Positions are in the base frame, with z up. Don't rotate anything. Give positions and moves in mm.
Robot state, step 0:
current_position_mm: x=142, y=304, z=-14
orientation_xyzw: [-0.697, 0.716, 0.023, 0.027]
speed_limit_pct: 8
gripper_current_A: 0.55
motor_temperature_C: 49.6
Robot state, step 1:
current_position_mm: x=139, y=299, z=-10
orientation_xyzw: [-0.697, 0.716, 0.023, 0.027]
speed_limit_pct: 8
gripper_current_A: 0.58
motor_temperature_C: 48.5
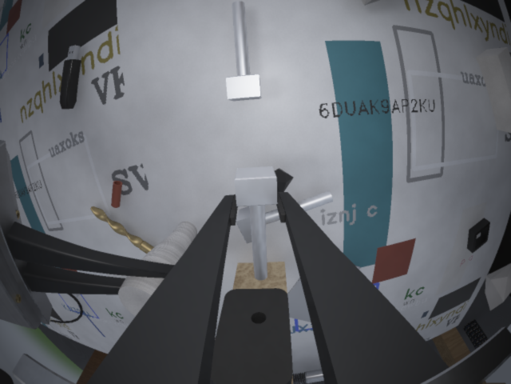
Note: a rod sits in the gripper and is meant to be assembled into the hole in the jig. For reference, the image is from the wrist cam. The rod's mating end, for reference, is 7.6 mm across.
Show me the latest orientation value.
[-0.697, 0.716, 0.023, 0.027]
